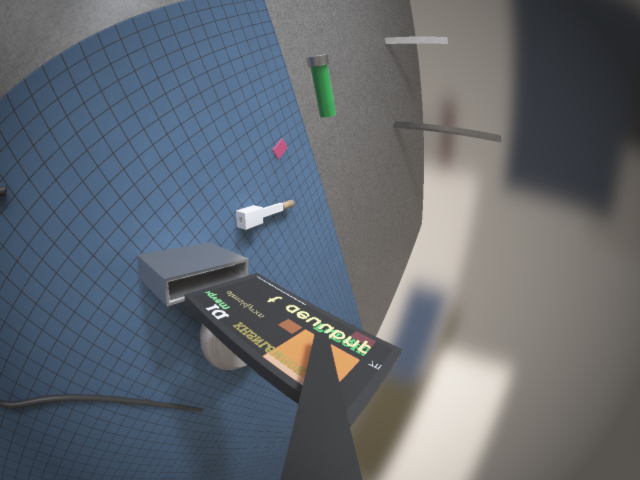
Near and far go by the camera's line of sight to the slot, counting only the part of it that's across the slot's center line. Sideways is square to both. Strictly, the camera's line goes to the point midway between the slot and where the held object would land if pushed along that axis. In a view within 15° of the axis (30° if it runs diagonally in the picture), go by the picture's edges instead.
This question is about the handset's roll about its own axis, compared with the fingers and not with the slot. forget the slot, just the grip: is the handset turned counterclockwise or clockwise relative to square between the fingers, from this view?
clockwise
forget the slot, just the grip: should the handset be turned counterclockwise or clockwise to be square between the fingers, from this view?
counterclockwise
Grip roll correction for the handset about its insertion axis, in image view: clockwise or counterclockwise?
counterclockwise
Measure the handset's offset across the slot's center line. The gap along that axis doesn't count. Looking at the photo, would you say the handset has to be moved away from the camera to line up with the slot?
No
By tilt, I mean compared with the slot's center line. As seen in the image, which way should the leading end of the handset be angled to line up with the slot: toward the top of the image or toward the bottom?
bottom
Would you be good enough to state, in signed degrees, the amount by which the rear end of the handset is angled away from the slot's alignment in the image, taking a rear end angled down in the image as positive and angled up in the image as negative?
+5.3°
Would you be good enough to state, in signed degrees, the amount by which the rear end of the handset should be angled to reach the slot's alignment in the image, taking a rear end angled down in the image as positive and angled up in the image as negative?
-5.3°
